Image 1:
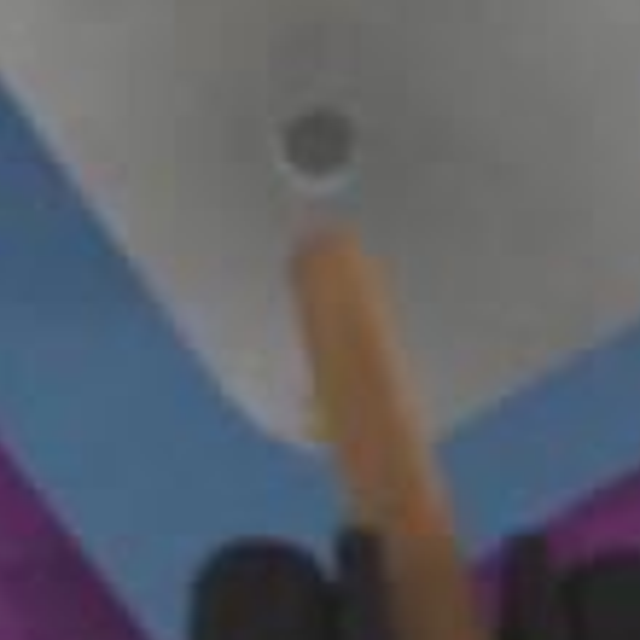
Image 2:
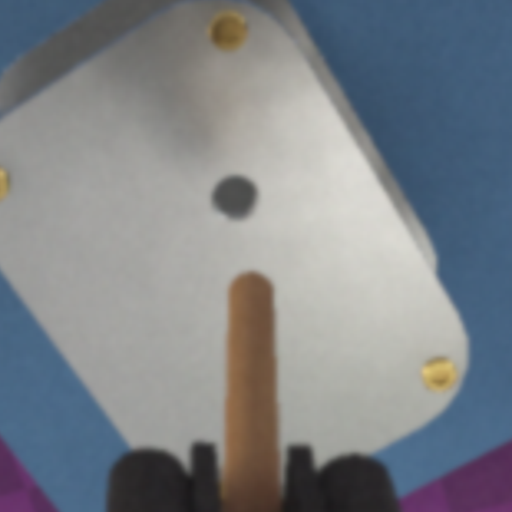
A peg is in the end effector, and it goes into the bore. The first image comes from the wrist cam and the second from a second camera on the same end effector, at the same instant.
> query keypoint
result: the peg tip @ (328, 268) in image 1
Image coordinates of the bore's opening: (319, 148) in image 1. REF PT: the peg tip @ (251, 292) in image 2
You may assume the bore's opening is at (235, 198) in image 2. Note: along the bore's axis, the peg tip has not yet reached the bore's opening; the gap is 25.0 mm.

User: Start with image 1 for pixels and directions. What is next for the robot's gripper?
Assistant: Tilt the peg's rear end 3° left, pivoting on its leading end. Move the peg 0.6 mm right and 1.4 mm to the far side. Then guide it straight in.
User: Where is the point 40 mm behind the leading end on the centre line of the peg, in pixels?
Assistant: (411, 566)
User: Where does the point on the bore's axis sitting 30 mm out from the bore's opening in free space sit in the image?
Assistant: (346, 321)
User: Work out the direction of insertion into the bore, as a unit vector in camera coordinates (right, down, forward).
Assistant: [-0.01, -0.48, 0.88]
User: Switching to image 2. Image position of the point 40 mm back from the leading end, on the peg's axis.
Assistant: (252, 493)
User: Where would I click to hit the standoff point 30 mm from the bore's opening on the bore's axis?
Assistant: (246, 300)
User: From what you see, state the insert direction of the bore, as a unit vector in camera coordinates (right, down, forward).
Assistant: [0.03, -0.50, 0.86]
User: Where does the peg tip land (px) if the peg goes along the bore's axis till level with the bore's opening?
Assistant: (241, 209)
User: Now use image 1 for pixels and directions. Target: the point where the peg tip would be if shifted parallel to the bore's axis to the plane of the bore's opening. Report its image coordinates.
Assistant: (307, 130)
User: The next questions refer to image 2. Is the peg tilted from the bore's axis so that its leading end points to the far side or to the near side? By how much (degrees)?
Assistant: Near side, 1°
